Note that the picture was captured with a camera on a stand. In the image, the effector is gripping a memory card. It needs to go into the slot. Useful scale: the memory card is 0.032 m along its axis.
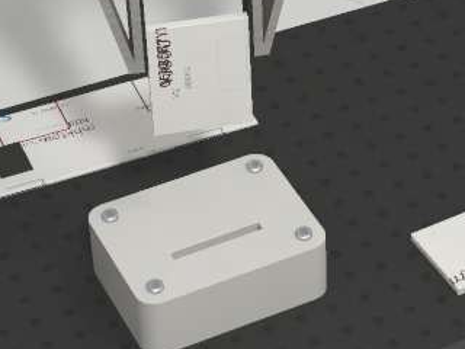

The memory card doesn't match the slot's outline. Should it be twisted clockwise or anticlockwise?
anticlockwise
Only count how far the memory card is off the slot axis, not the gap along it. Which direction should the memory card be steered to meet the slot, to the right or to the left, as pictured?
It should be steered to the right.
